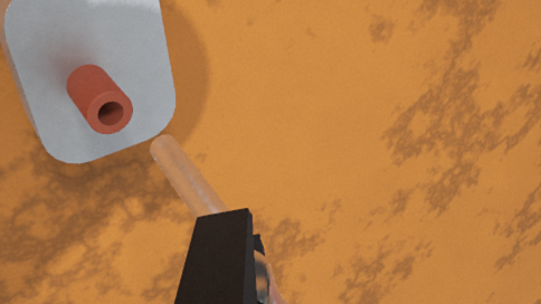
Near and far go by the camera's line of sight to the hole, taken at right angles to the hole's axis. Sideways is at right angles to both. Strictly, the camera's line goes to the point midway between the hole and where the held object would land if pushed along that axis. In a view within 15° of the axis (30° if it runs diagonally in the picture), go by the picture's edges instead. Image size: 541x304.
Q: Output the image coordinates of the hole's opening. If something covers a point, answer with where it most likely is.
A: [110, 113]

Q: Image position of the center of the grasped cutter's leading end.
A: [161, 145]

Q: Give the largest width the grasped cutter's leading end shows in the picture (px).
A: 23 px

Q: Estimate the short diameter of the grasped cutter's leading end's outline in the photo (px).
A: 17 px

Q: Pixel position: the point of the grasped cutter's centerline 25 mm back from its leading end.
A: [207, 208]

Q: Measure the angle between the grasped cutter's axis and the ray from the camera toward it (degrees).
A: 40 degrees

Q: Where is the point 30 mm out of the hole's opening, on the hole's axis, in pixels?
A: [155, 169]

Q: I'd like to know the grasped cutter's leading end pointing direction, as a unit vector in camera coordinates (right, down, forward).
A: [-0.47, -0.54, 0.70]

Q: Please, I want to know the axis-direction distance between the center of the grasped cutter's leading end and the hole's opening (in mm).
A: 22.7 mm

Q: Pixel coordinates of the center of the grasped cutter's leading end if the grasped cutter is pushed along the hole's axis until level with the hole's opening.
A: [128, 106]

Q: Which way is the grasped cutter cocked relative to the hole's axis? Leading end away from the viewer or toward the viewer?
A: Toward

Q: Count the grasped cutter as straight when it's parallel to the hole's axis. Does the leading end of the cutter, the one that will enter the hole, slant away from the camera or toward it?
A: toward

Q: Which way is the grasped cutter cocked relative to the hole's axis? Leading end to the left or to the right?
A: Right

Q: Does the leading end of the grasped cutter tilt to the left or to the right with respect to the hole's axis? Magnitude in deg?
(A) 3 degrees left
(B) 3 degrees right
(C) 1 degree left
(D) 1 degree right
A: B
